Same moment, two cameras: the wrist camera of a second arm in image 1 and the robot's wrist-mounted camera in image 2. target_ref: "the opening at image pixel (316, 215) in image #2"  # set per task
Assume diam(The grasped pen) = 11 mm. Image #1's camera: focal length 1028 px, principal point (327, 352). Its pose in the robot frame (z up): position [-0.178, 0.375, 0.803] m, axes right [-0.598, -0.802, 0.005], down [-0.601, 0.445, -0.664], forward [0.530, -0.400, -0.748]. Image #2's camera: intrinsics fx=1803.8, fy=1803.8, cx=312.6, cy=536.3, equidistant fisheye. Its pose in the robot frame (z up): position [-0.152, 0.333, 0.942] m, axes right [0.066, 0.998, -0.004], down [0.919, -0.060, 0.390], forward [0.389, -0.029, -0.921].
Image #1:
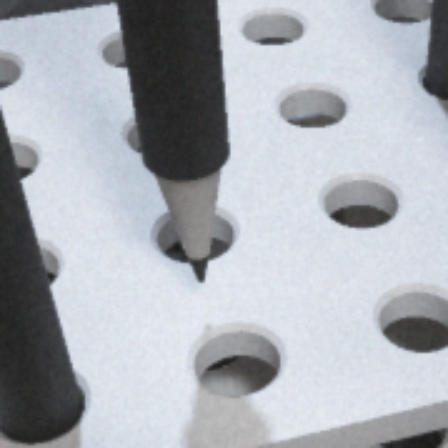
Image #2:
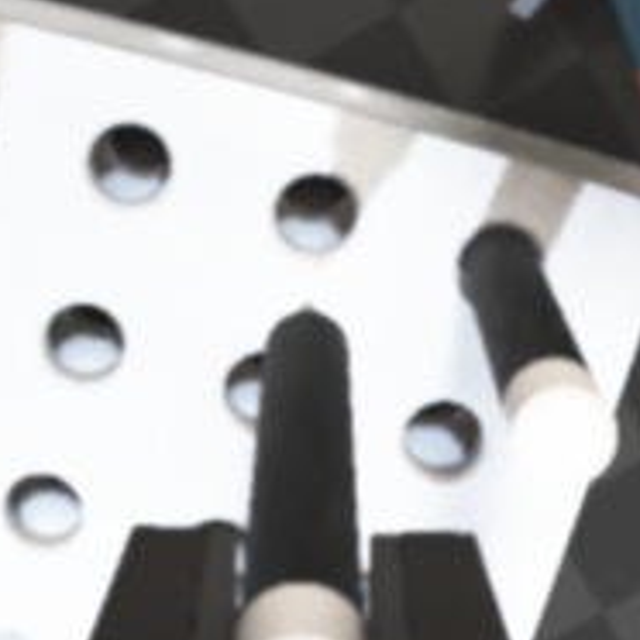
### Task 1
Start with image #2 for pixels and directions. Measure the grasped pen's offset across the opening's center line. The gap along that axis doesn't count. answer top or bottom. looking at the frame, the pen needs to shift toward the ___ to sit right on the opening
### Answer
top

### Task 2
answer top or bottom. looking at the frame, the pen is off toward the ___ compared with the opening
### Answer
bottom
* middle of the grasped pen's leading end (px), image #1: (201, 280)
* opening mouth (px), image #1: (236, 358)
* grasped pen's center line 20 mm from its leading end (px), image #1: (187, 165)
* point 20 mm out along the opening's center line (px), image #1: (226, 250)
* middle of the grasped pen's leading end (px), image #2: (307, 304)
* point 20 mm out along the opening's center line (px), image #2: (315, 250)
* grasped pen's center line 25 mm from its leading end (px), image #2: (306, 358)
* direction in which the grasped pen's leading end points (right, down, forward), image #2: [0.00, -0.39, 0.92]
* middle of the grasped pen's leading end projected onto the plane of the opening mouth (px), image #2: (308, 295)
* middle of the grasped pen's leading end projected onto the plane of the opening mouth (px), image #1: (204, 305)
